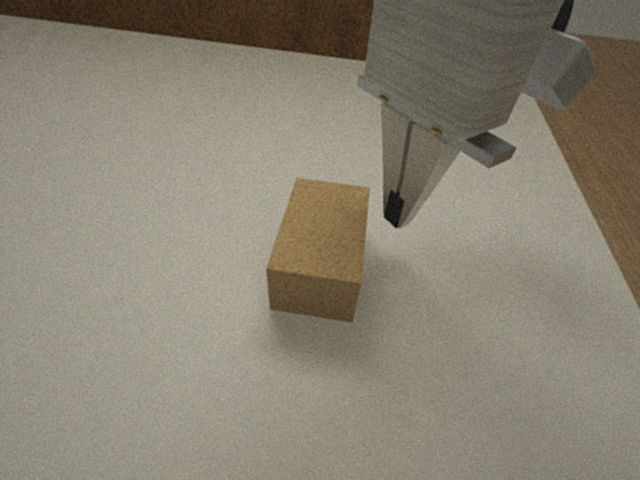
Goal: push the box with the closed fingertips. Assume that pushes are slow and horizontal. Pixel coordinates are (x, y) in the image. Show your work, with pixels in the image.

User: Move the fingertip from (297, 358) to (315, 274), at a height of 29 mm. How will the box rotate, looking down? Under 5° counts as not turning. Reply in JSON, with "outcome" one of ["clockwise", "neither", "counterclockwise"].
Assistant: Center of mass: (322, 245)
The line of the push goes through the center of mass.
That leaves almost no lever to turn it.
Answer: {"outcome": "neither"}
